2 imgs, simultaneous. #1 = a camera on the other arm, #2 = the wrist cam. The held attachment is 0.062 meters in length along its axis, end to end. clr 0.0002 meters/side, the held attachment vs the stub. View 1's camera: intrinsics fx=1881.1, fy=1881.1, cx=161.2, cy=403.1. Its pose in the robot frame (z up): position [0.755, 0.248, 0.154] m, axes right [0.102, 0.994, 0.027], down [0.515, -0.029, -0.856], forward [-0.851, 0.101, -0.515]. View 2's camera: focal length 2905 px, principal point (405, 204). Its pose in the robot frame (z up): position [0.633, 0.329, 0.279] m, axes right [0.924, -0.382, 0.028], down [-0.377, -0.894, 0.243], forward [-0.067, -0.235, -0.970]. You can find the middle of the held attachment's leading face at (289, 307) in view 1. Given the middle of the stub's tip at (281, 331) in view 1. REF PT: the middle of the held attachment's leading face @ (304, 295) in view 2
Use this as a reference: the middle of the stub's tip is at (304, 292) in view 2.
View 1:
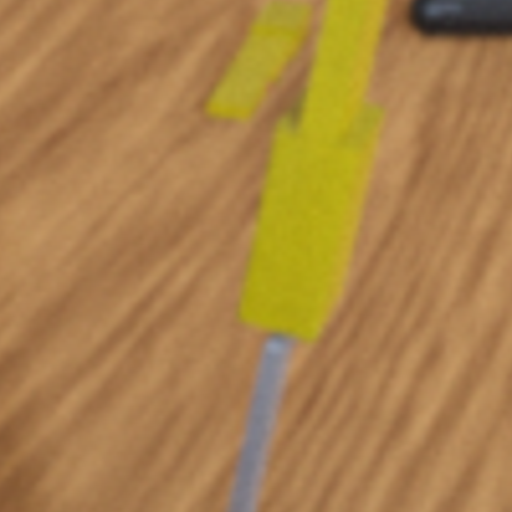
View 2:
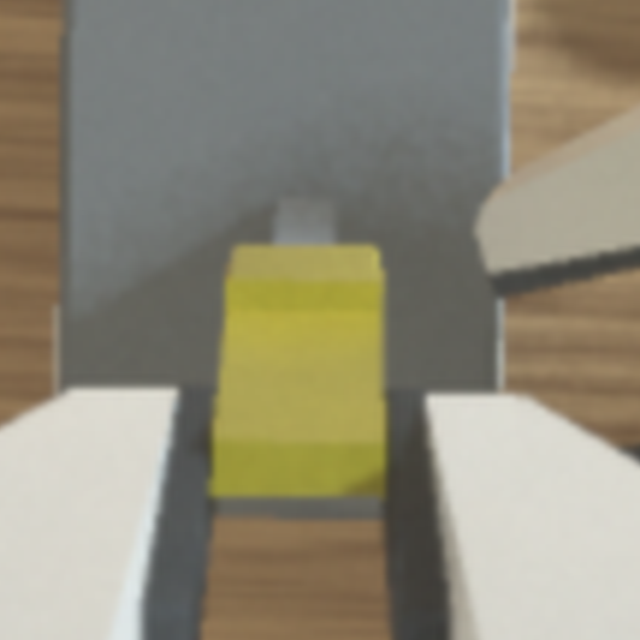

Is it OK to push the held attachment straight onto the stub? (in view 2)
Yes. It's lined up and straight, so slide it straight on.
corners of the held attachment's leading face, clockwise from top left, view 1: (266, 270), (342, 293), (314, 346), (233, 321)
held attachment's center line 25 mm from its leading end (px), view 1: (347, 45)
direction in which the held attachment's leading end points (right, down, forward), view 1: [-0.15, 0.83, 0.54]
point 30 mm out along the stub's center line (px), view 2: (303, 359)
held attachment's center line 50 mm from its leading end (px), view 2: (300, 424)
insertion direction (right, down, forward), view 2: [-0.03, -0.11, 0.99]
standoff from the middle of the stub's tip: 2.7 mm
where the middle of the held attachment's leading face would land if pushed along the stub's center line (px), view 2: (304, 289)
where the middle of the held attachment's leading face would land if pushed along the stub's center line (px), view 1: (283, 332)
